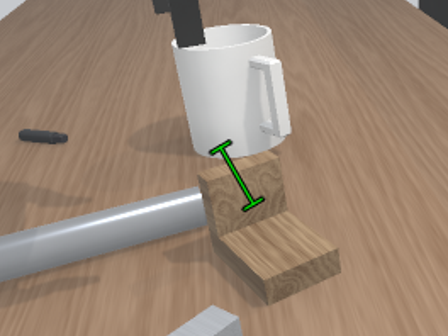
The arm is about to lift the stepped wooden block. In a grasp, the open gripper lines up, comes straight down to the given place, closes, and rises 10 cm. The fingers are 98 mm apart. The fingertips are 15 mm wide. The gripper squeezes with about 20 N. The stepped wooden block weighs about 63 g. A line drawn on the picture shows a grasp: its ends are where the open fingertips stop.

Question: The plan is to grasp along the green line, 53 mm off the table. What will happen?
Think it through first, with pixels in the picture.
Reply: Open fingertips: (220, 147) and (253, 204)
Way in: clear.
The fingers overlap it by 5 mm from their tips.
Width at the pads: 19 mm
Once gripped, the pads press on it head-on.
Weight: about 63 g
Center of mass: (263, 231), 22 mm horizontally from the middle of where it's gripped
The pads can hold that.
Answer: It's held firmly, and lifts cleanly.
